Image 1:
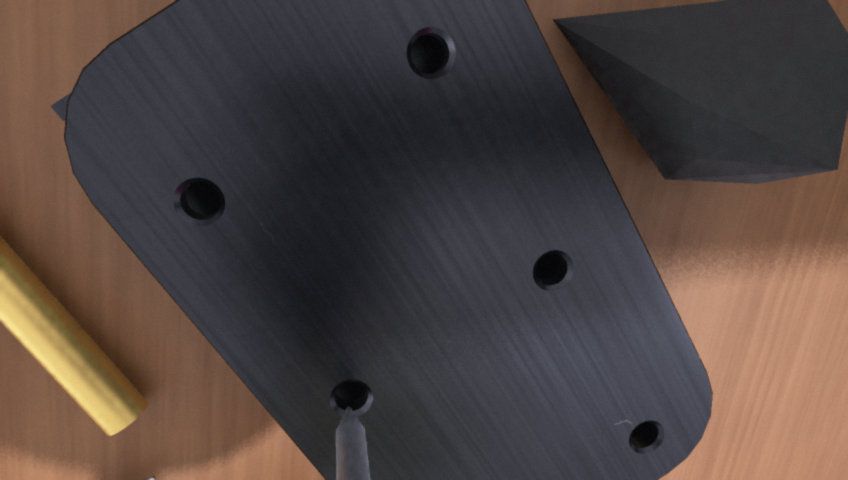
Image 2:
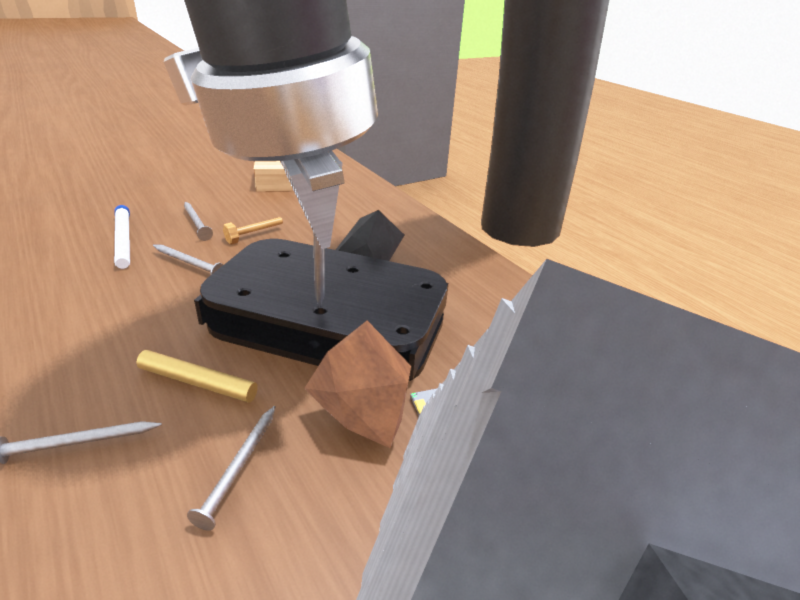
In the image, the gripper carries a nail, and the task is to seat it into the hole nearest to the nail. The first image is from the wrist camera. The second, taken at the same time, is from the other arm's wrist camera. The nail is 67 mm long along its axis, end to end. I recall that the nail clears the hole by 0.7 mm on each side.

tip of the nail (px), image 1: (348, 408)
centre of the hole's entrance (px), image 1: (351, 398)
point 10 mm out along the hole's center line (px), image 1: (353, 426)
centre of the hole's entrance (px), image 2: (320, 310)
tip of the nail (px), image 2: (319, 307)
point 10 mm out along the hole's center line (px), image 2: (319, 295)
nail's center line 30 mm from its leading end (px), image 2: (319, 262)
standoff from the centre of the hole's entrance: 3 mm
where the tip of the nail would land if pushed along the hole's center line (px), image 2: (319, 311)
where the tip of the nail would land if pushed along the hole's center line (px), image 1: (348, 401)

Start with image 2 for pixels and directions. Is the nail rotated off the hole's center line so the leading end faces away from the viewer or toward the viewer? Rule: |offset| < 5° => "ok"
ok

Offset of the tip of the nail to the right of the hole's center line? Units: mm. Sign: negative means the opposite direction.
0

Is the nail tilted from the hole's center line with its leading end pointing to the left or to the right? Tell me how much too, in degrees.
left, 1.1°

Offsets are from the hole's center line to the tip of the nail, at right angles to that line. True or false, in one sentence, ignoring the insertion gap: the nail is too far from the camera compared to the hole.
False, it is not too far from the camera.

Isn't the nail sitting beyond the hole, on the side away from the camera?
No
